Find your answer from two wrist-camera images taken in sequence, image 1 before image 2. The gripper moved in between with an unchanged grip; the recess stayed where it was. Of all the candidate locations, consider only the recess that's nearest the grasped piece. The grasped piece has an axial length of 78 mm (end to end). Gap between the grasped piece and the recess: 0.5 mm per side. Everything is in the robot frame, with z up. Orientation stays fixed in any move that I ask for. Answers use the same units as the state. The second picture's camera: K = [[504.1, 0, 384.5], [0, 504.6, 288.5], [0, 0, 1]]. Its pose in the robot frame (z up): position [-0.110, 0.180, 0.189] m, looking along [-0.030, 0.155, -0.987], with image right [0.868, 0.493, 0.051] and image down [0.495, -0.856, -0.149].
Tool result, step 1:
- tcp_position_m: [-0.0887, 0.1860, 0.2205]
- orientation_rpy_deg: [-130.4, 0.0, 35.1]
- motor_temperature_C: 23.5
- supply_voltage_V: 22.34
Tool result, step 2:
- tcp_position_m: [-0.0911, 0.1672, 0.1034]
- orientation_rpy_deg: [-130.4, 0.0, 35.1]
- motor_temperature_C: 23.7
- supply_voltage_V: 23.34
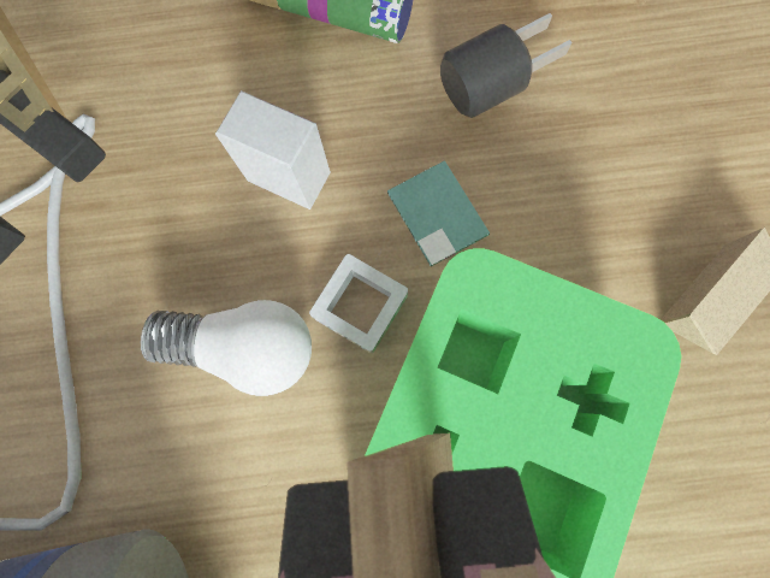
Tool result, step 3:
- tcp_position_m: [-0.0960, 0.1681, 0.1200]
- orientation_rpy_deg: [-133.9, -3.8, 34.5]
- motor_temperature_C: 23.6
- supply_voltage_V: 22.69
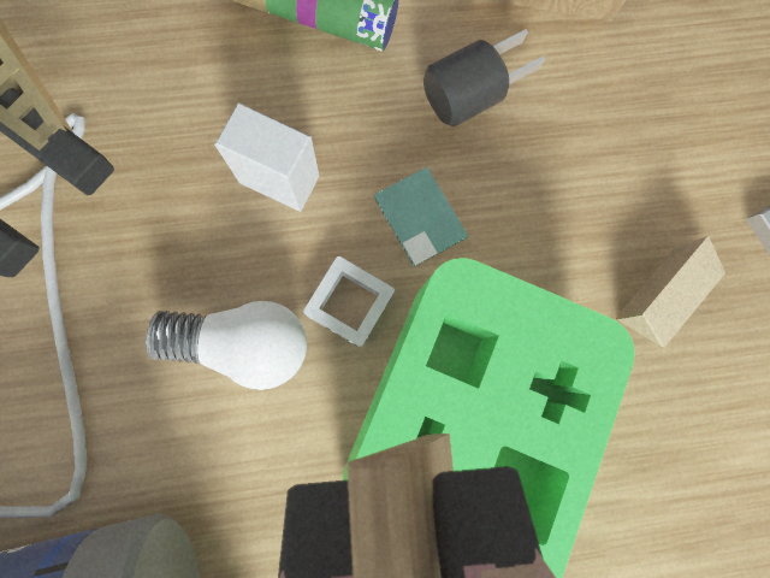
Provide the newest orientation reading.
[-133.9, -3.8, 34.5]
